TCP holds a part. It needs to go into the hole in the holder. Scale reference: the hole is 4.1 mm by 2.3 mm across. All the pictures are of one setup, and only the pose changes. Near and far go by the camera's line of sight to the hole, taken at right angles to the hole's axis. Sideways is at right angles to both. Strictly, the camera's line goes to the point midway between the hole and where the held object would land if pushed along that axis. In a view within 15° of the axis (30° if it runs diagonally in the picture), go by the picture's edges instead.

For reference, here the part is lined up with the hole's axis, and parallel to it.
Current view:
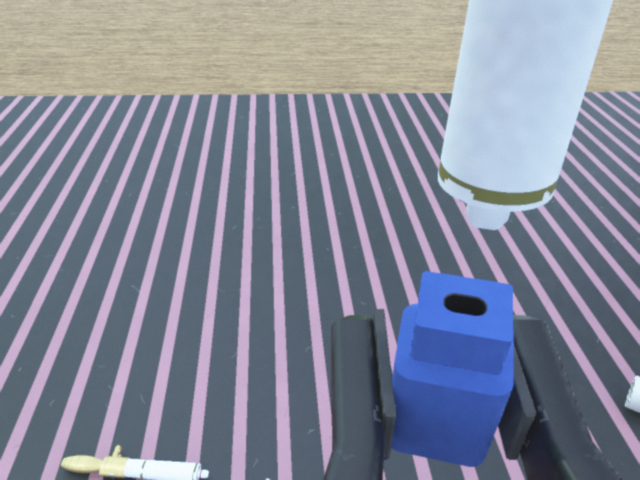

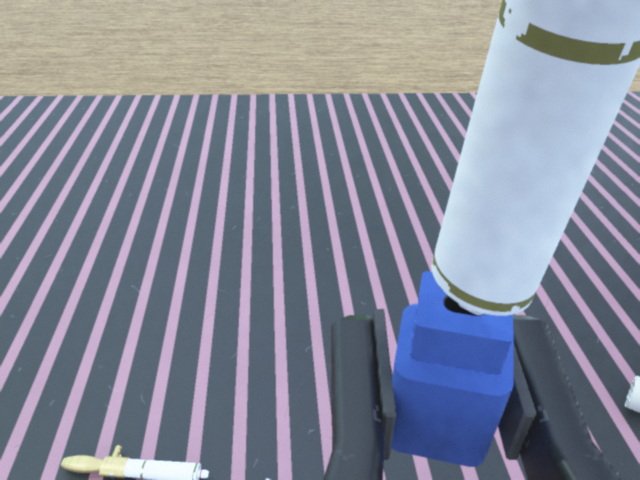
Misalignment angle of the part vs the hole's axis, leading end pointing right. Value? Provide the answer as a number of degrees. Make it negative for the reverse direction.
-3.0
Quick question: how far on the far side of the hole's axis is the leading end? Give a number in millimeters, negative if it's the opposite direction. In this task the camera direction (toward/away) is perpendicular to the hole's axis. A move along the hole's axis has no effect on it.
-1.8
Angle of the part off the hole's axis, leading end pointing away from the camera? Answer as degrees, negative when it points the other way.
6.6
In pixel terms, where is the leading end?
(471, 305)
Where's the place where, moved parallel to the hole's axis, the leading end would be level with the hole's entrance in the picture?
(468, 319)
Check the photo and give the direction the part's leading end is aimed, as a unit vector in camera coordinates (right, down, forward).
[0.01, 0.63, 0.77]
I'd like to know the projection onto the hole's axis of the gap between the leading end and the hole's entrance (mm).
2.0 mm

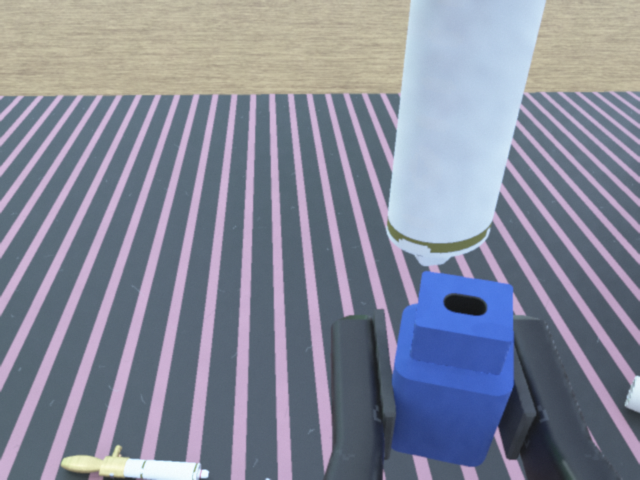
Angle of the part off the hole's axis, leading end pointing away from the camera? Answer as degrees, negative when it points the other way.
4.4
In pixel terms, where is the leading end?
(432, 259)
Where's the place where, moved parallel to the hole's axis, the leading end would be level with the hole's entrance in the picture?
(426, 297)
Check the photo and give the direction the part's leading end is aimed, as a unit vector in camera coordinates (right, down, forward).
[0.03, 0.67, 0.74]
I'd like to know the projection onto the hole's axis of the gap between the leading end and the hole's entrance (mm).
5.3 mm

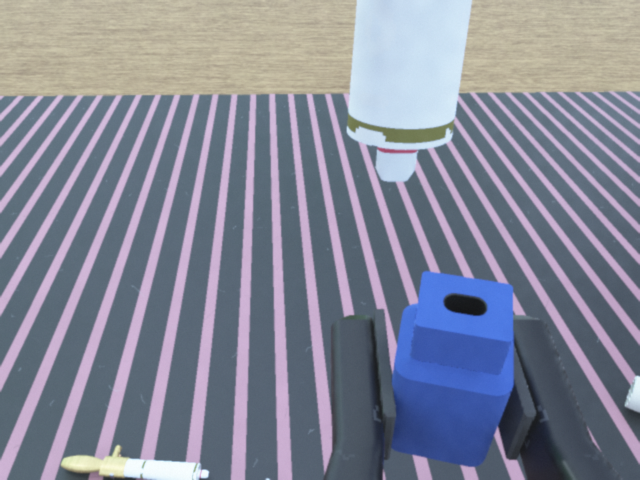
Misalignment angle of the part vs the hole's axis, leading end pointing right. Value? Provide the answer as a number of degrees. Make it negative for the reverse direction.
0.0
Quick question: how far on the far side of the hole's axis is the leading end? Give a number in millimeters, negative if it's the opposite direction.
3.1
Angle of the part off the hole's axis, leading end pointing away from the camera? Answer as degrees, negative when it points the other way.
-9.9
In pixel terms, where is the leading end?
(394, 178)
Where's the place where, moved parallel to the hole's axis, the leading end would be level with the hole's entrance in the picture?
(385, 268)
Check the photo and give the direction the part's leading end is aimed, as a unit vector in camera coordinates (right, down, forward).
[-0.03, 0.83, 0.56]
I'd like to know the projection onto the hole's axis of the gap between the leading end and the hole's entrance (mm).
12.0 mm

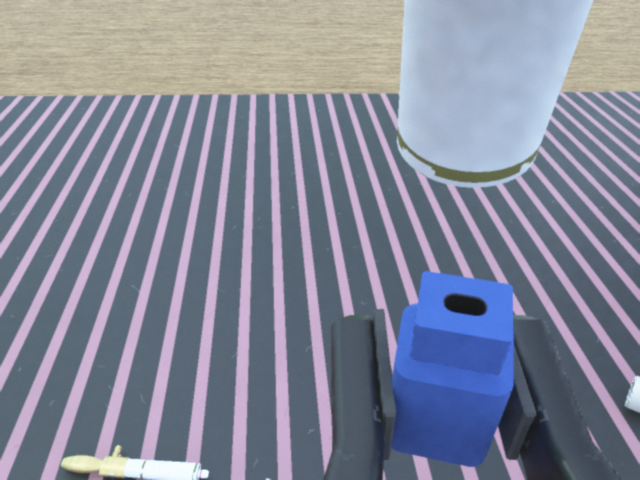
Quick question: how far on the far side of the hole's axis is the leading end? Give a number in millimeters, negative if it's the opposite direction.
-4.4
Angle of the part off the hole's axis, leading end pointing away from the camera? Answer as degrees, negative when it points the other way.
21.3
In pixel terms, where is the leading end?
(458, 177)
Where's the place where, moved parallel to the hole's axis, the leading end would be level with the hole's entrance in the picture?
(429, 331)
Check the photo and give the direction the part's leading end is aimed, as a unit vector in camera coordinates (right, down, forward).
[0.10, 0.43, 0.90]
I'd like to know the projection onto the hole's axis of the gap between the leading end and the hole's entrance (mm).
18.4 mm

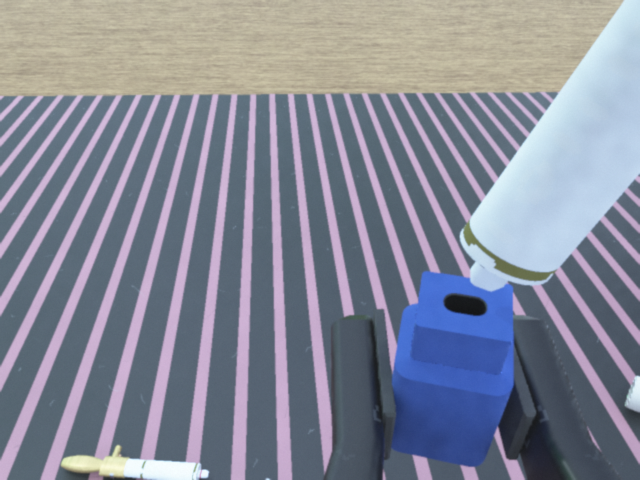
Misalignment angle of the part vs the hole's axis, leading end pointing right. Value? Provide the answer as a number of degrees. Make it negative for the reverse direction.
-17.5
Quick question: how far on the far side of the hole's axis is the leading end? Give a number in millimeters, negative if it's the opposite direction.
1.1
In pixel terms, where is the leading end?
(482, 283)
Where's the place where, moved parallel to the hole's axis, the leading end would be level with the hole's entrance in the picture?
(478, 299)
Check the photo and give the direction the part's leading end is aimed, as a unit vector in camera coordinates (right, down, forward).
[-0.30, 0.67, 0.68]
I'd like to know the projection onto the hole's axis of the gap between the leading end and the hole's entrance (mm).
2.3 mm

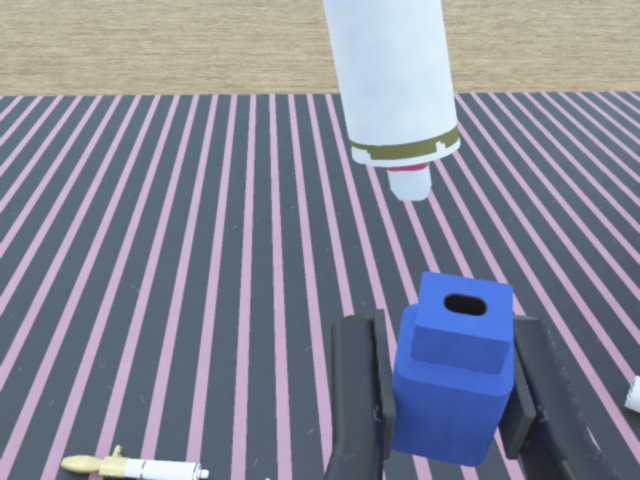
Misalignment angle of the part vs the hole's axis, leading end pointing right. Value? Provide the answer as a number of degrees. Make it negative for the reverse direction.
15.5
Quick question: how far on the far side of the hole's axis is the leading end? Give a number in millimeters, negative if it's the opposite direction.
0.2
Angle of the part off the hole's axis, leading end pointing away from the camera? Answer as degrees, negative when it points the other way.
-11.6
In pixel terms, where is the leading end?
(412, 197)
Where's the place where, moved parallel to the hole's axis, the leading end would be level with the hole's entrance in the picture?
(401, 290)
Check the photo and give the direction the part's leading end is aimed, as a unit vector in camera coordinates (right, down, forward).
[0.22, 0.86, 0.46]
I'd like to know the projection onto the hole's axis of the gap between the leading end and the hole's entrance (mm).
12.3 mm
